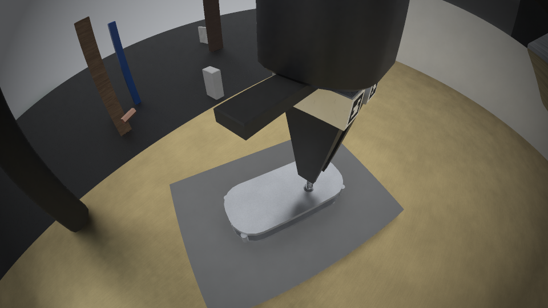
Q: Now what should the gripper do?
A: It's lined up and straight, so push it straight in.
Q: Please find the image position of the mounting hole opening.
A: (308, 187)
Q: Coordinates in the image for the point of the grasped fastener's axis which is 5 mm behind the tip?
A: (309, 183)
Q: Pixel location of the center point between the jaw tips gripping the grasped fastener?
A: (312, 172)
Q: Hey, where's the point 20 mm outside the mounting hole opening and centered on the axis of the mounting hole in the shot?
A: (312, 173)
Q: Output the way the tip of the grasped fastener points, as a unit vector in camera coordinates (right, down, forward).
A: [-0.01, 0.69, 0.72]
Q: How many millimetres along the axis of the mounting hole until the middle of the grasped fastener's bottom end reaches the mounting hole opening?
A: 1.9 mm
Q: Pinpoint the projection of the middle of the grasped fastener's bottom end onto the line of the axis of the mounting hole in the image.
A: (308, 186)
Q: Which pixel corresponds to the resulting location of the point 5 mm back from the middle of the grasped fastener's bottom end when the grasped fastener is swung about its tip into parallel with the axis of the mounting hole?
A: (309, 183)
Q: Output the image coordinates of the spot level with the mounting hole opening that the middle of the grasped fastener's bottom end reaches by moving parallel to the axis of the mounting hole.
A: (308, 187)
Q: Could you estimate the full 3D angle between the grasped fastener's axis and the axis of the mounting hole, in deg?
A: 0°
